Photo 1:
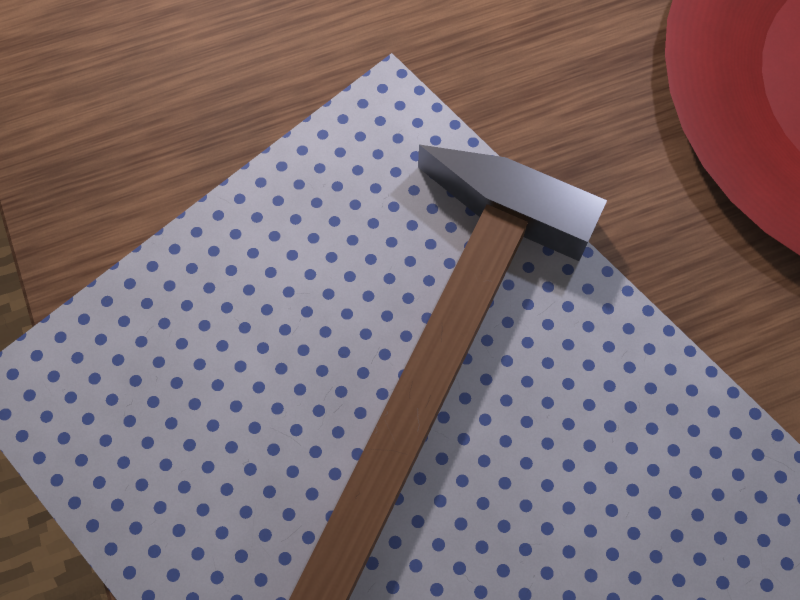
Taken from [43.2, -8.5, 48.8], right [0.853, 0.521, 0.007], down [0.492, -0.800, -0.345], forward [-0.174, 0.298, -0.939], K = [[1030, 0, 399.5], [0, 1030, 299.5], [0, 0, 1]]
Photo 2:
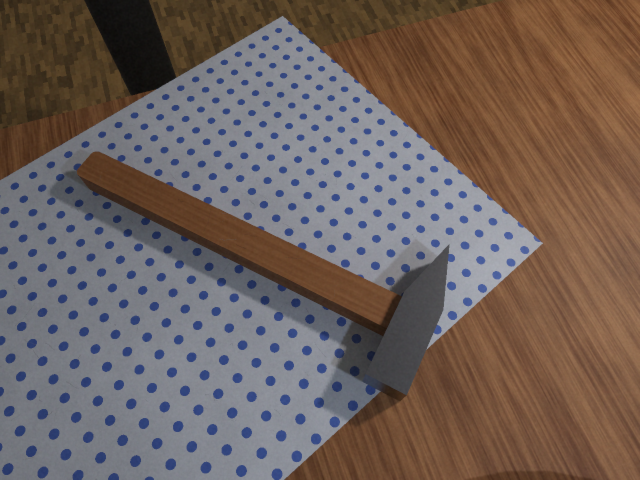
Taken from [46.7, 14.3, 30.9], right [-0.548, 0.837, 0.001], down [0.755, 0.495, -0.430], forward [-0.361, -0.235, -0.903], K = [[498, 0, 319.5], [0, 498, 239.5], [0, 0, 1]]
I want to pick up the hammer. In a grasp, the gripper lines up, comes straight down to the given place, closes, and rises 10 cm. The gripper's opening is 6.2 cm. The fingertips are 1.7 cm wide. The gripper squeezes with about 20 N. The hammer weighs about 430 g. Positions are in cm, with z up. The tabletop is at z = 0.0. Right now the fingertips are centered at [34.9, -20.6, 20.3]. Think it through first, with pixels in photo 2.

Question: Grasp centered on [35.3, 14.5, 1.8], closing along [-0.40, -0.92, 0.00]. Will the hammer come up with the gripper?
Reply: Open fingertips: [393, 267] and [457, 349]
Their height above the table: 1.8 cm
Way in: clear.
The fingers overlap it by 0.7 cm from their tips.
Width at the pads: 3.3 cm
Once gripped, the pads press on it about 5° from head-on.
Weight: about 430 g
Center of mass: [383, 315], 2.4 cm horizontally from the middle of where it's gripped
The pads can hold that.
Answer: Yes
